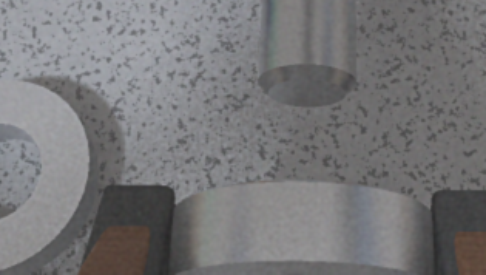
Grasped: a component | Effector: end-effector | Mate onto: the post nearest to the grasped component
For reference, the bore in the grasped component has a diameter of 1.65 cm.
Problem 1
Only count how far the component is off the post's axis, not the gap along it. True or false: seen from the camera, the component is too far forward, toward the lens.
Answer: True

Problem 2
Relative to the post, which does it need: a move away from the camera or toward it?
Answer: away

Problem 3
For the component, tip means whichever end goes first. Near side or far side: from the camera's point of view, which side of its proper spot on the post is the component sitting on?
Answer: Near side
